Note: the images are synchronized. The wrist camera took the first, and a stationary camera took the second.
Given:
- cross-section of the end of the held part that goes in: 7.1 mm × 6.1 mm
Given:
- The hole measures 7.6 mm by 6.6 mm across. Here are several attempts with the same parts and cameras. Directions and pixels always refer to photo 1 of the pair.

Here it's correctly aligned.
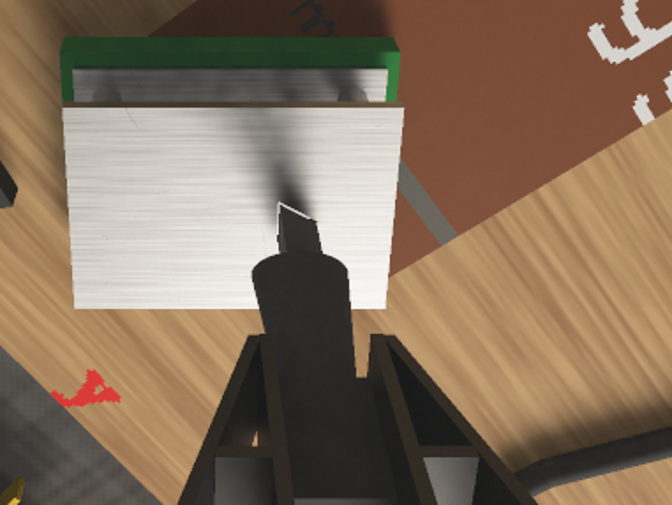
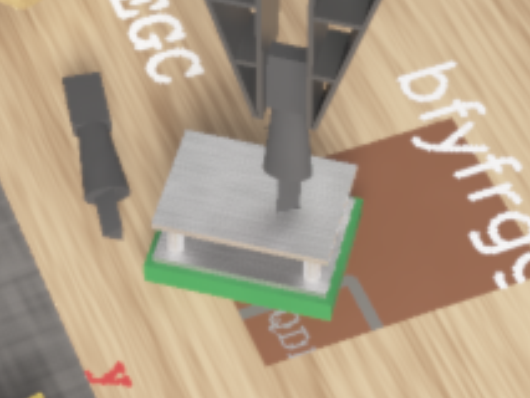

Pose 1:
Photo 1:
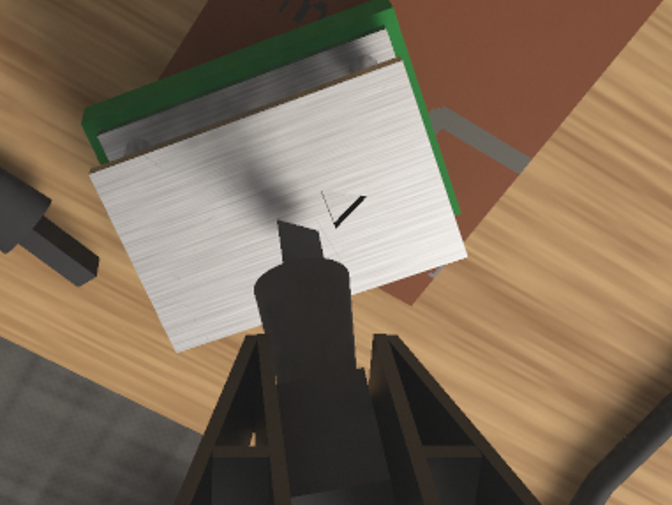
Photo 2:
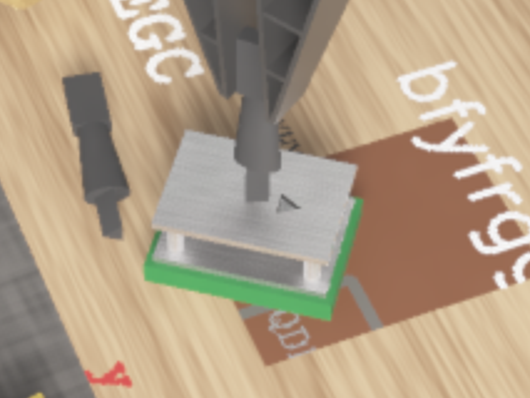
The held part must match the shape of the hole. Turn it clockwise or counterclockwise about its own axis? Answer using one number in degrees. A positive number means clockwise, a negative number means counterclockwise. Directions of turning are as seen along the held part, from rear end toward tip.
-8.2

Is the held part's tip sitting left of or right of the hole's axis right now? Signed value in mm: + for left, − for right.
+8.5

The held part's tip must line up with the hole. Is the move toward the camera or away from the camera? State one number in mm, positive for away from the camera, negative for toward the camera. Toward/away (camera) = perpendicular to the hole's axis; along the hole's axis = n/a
-2.4

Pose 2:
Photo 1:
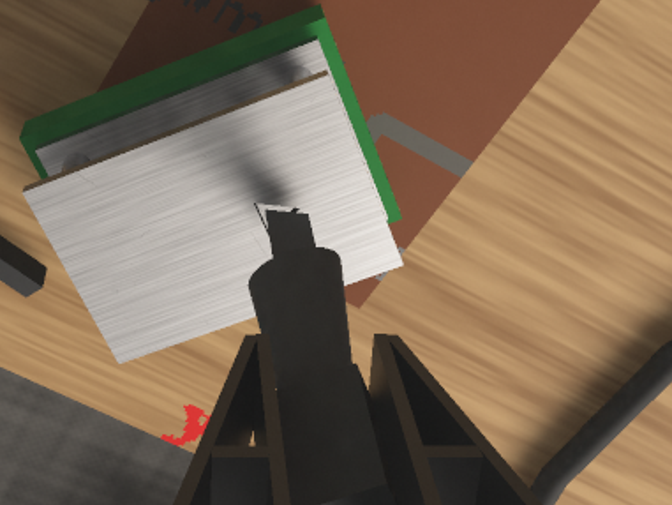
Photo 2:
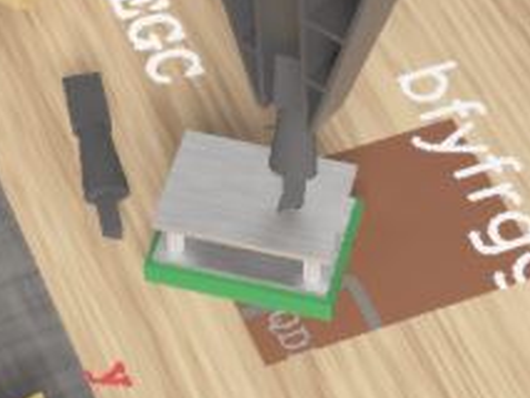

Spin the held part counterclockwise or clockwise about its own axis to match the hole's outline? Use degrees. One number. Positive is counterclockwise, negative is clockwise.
+0.2

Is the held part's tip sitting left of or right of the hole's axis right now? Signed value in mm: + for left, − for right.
-1.4

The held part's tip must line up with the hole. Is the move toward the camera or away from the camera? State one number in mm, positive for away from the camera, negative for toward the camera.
+0.1
